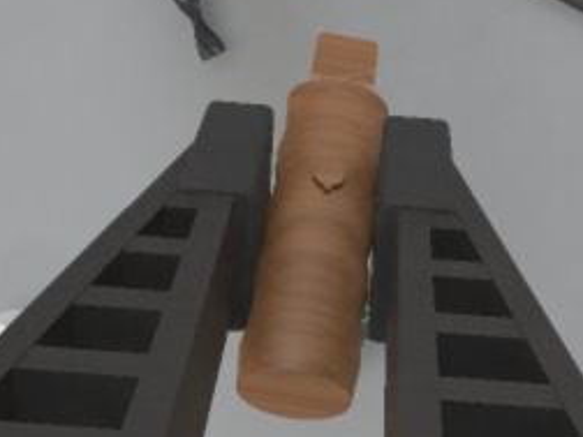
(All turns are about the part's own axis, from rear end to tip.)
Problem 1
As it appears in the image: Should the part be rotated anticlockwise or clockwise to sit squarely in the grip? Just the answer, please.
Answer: anticlockwise

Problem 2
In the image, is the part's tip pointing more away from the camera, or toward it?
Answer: away
